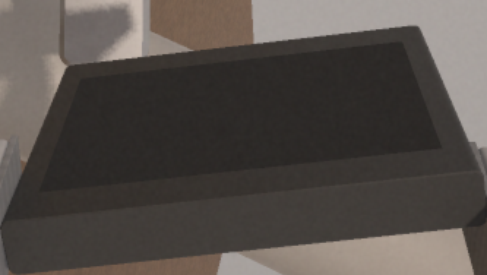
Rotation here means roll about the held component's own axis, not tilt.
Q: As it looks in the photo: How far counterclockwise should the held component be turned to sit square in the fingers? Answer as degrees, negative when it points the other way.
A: -8
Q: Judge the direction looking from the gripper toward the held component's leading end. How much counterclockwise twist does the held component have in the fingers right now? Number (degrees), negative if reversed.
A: 8
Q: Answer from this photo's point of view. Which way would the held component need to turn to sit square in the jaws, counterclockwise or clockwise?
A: Clockwise
